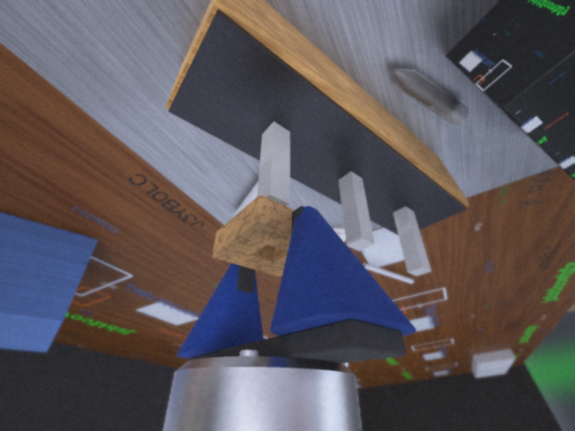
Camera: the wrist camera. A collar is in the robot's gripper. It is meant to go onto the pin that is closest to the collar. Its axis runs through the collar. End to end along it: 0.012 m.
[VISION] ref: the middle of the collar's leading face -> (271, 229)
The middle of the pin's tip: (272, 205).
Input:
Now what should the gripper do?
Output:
It's lined up and straight, so push it straight on.
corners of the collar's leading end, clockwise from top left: (215, 232), (260, 193), (330, 226), (279, 255)
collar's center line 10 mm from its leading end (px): (270, 250)
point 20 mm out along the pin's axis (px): (271, 243)
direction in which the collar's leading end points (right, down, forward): [0.01, -0.84, 0.55]
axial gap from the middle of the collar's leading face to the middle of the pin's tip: 1.3 cm
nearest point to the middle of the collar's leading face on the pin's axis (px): (271, 230)
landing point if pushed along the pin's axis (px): (272, 204)
